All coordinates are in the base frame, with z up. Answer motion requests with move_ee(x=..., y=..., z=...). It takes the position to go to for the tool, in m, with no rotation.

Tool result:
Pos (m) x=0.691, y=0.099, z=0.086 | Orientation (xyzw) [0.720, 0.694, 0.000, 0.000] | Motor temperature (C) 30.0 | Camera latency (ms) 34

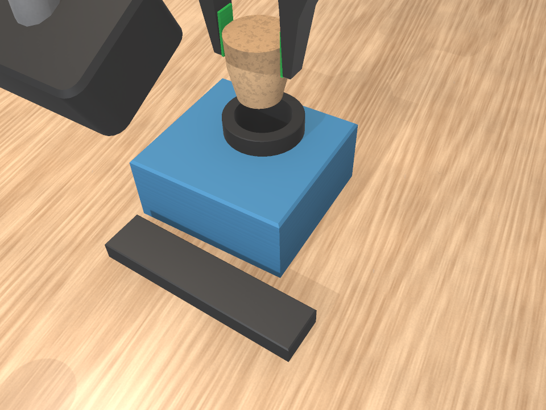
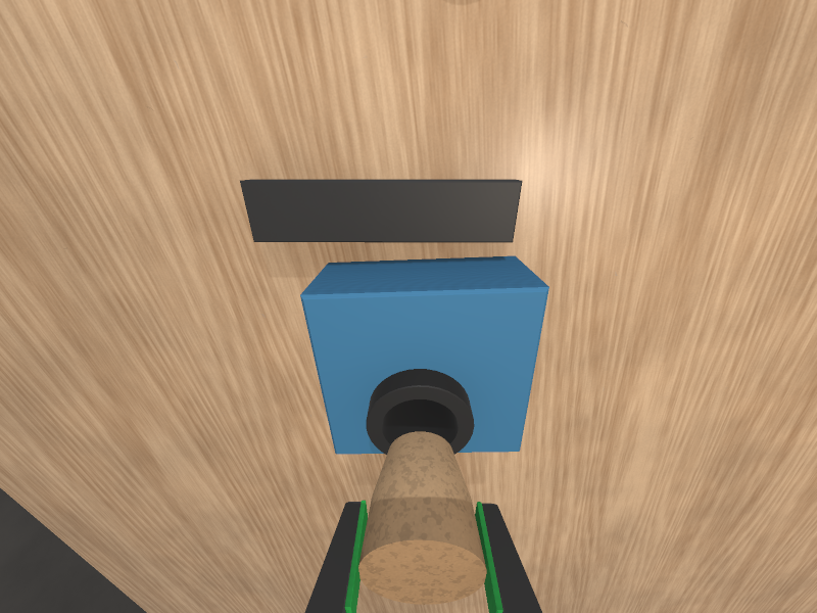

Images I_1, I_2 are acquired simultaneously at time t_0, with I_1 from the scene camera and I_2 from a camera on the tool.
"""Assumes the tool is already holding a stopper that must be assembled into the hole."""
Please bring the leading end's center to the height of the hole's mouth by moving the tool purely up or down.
move_ee(x=0.691, y=0.099, z=0.073)
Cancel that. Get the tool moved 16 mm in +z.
move_ee(x=0.691, y=0.099, z=0.102)
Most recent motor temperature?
30.0 C
